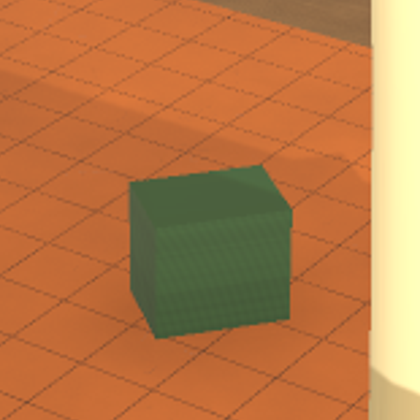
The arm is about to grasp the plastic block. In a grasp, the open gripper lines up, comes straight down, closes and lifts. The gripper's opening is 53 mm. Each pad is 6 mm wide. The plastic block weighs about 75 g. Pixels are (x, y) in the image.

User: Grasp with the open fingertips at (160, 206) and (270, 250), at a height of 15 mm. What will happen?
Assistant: A finger hits the plastic block on the way in.
